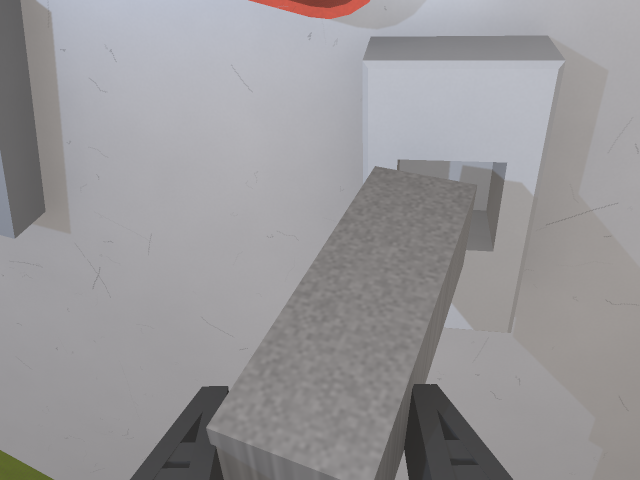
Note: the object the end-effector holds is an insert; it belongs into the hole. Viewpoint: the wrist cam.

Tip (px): (420, 217)
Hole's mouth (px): (447, 207)
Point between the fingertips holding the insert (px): (320, 418)
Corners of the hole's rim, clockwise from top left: (397, 159), (507, 162), (493, 251), (394, 246)
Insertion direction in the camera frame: [0.16, -0.55, 0.82]
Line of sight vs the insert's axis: 37°
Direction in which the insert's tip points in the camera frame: [0.38, -0.58, 0.72]
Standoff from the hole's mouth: 14 mm
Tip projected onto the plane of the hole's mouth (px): (421, 189)
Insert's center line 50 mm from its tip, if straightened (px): (416, 369)

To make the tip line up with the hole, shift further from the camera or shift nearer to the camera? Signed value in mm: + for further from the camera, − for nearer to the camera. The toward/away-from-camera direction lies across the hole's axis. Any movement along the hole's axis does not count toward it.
6

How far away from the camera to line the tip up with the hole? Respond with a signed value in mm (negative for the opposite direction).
6

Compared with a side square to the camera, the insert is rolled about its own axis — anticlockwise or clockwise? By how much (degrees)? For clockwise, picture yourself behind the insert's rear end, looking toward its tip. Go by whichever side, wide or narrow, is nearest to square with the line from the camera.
Anticlockwise, 15°

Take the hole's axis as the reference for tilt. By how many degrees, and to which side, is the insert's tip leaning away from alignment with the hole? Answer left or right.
14 degrees, right

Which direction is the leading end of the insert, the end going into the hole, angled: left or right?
right

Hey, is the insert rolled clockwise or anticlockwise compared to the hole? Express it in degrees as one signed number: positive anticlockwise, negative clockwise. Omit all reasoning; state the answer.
-2

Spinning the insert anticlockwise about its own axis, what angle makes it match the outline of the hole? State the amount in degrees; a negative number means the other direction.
2

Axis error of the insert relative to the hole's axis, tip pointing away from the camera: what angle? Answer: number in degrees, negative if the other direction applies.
-3
